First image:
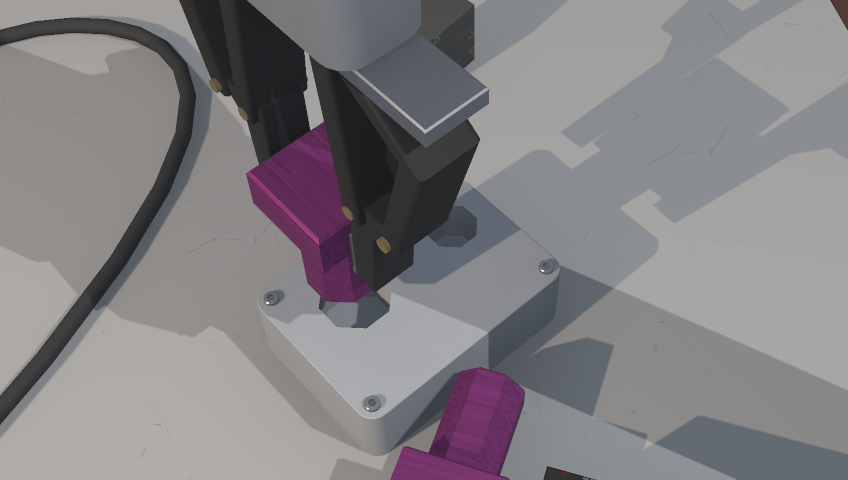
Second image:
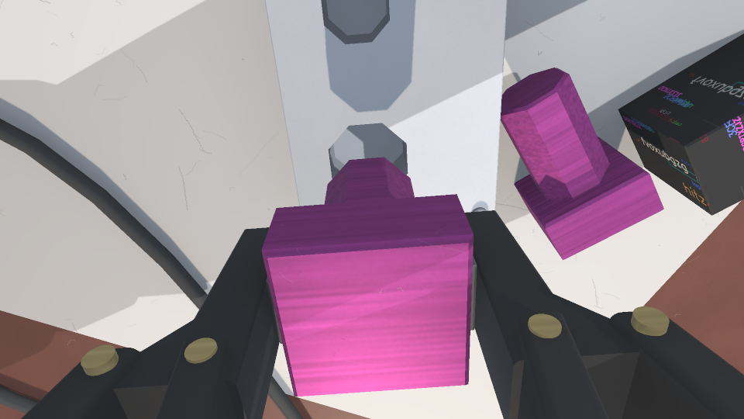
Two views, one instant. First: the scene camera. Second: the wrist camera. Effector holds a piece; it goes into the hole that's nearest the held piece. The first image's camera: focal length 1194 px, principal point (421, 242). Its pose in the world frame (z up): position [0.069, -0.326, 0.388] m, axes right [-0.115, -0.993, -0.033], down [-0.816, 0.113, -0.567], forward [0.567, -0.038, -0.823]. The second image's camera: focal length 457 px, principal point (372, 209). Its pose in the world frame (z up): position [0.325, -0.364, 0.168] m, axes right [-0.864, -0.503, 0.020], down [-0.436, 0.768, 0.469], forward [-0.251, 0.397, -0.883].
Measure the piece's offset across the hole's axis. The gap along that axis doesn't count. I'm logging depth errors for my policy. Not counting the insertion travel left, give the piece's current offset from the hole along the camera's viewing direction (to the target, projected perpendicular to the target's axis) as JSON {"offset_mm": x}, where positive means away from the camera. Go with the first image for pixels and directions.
{"offset_mm": -1.6}
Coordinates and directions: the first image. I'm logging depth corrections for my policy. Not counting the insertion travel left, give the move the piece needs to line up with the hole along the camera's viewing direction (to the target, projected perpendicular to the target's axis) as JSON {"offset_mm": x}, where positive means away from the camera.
{"offset_mm": 1.6}
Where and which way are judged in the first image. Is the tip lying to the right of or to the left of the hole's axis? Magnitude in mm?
2.7 mm left
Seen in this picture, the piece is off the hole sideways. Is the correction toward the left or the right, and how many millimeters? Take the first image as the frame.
Toward the right, 2.7 mm
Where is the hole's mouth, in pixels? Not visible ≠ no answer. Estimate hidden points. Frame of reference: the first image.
(355, 297)
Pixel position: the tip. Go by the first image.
(343, 274)
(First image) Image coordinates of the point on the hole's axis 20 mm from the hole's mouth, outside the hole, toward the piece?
(350, 266)
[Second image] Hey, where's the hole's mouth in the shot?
(368, 161)
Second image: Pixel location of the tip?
(370, 195)
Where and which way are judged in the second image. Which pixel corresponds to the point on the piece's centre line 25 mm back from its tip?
(371, 240)
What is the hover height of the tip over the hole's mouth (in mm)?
18.2
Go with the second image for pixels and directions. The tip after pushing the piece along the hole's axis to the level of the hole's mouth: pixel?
(369, 170)
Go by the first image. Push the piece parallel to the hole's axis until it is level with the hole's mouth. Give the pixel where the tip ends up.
(348, 302)
